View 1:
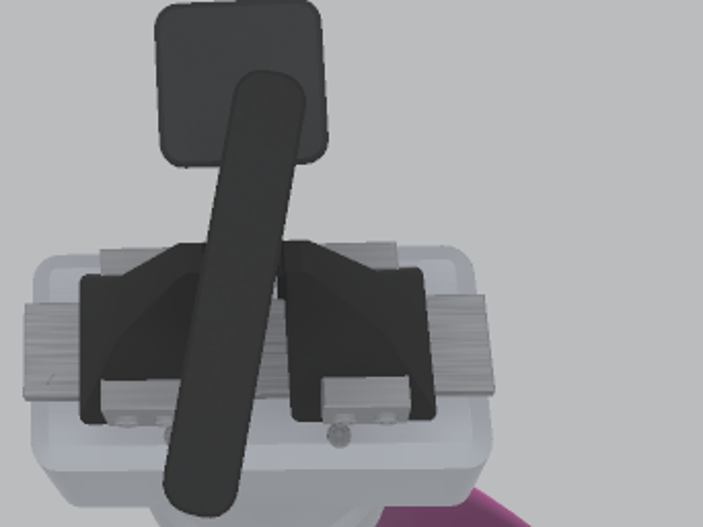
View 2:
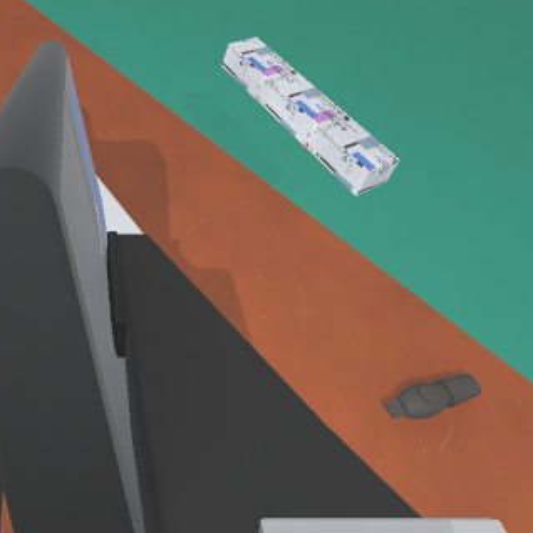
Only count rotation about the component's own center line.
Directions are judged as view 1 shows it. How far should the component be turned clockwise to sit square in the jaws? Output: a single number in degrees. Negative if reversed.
-13
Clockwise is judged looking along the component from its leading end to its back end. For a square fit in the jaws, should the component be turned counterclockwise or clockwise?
Counterclockwise
